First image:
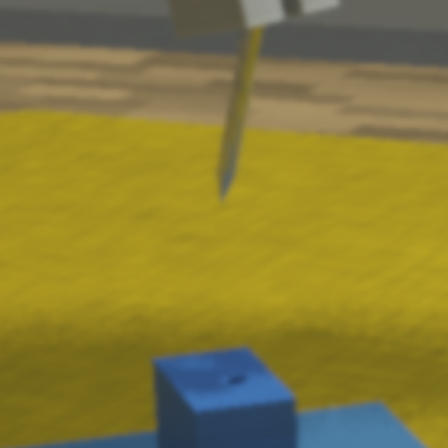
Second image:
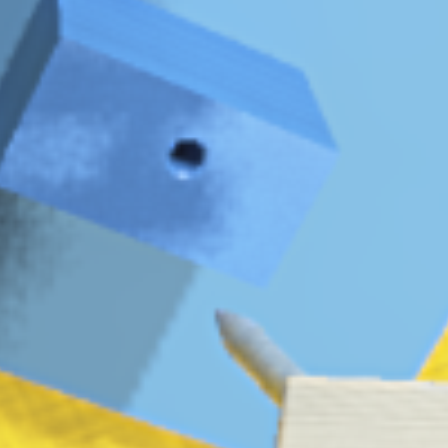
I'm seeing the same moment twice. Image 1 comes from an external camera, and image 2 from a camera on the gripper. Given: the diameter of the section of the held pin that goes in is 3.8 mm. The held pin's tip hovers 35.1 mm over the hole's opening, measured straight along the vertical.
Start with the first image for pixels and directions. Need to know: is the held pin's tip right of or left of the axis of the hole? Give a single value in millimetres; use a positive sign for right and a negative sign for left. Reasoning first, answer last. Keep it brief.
Tip at [221, 201], hole at [234, 379]
Gap along the axis ≈ 35.1 mm
Pushed straight in, it lands at [230, 379]
Its miss has a component of 4.0 px left
Scale that way ≈ 5.26 px/mm
Offset = 4.0 / 5.26 = 0.8 mm
So: -0.8
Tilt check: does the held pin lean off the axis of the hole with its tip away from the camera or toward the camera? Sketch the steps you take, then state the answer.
If it were straight, the held pin would be seen about 75° from end-on
It's seen about 64° from end-on
Its back end leans 75 - 64 = 11° toward the camera, so its tip points away from the camera
So: Away
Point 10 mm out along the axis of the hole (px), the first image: [232, 329]
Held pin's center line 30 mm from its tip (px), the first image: [247, 56]
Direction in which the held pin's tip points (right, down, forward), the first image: [-0.15, 0.86, 0.48]
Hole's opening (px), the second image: [187, 158]
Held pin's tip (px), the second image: [216, 311]
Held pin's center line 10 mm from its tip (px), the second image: [260, 357]
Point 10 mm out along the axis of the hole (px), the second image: [196, 195]
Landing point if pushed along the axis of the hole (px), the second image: [181, 162]
